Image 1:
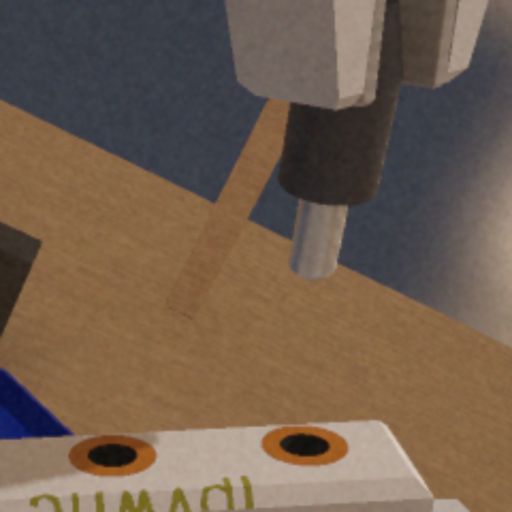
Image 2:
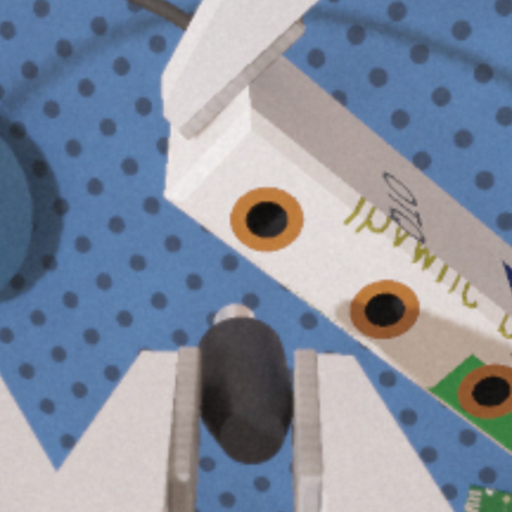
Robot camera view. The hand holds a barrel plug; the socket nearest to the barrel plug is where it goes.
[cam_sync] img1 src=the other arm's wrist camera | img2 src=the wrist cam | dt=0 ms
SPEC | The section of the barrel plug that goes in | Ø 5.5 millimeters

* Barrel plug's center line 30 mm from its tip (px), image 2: [251, 431]
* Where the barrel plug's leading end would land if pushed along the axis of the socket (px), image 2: [234, 246]
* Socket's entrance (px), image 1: [304, 445]
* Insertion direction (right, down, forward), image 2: [-0.03, -0.58, 0.81]
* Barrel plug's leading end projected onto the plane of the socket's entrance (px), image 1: [298, 421]
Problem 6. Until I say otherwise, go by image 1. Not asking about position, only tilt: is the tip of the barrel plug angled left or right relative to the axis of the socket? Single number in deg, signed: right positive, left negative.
-6
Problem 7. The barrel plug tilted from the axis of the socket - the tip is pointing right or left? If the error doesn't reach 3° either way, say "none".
Left
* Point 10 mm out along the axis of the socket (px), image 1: [311, 369]
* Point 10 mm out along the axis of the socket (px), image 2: [268, 255]
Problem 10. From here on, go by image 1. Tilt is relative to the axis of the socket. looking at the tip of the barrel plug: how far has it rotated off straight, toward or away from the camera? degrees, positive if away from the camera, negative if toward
+8°
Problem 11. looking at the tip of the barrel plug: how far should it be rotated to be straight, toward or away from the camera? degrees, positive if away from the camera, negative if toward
-8°
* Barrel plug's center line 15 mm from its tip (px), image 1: [333, 149]
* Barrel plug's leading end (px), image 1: [310, 272]
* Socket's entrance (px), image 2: [266, 219]
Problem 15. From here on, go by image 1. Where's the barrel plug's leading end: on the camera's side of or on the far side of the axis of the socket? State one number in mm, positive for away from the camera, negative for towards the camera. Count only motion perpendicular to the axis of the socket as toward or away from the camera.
6.2
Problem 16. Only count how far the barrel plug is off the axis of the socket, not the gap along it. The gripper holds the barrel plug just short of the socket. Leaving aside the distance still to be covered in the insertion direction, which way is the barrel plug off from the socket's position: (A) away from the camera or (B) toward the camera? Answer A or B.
A
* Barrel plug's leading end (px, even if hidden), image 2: [234, 320]
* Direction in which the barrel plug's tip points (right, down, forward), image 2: [-0.10, -0.45, 0.89]
